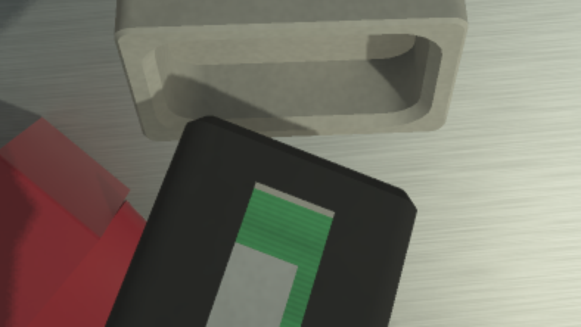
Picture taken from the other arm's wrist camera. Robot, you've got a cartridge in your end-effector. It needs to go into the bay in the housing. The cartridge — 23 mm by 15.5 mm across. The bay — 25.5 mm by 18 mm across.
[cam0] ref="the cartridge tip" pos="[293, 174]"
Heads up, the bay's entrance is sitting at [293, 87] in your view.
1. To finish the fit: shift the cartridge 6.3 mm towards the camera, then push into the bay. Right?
Not yet. Tilt the cartridge's tail end 18.8° right, pivoting on its leading end. Twist it 13.8° counterclockwise, as seen from its tail end. Then make that move, and slide it straight in.

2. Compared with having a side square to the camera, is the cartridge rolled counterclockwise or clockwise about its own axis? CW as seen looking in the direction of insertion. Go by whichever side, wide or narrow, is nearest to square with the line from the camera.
Clockwise
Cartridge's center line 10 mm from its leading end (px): [260, 272]
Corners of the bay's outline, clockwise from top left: [149, 47], [434, 38], [418, 121], [170, 130]
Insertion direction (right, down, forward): [-0.05, -0.81, 0.58]
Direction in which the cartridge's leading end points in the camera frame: [0.28, -0.77, 0.58]
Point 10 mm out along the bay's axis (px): [296, 187]
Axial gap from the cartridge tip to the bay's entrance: 6.2 mm
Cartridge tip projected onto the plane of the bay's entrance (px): [291, 115]
